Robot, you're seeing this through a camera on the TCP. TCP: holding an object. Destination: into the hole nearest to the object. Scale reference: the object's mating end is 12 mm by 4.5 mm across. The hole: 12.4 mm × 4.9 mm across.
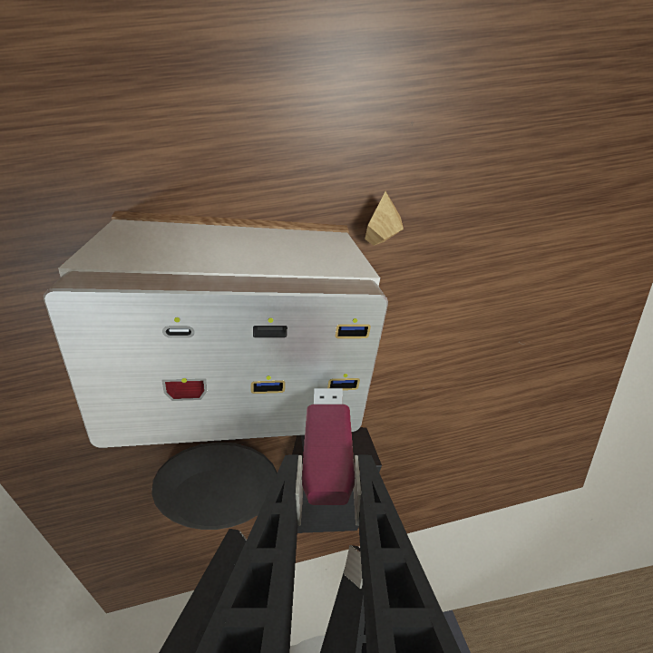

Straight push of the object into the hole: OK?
Not yet. Tilt the object's back end 10° right and 4° to the far side, pivoting on its leading end. Turn it 6° clockwise, as seen from its back end. Shift the object 7 mm right and 3 mm to the far side. Then guide it straight in.
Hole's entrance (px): (343, 384)
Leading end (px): (328, 392)
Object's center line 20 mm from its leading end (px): (328, 426)
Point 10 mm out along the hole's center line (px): (348, 400)
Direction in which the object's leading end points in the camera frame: [0.00, -0.50, 0.86]
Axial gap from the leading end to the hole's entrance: 5 mm
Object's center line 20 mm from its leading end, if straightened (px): (337, 427)
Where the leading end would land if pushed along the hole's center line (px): (326, 385)
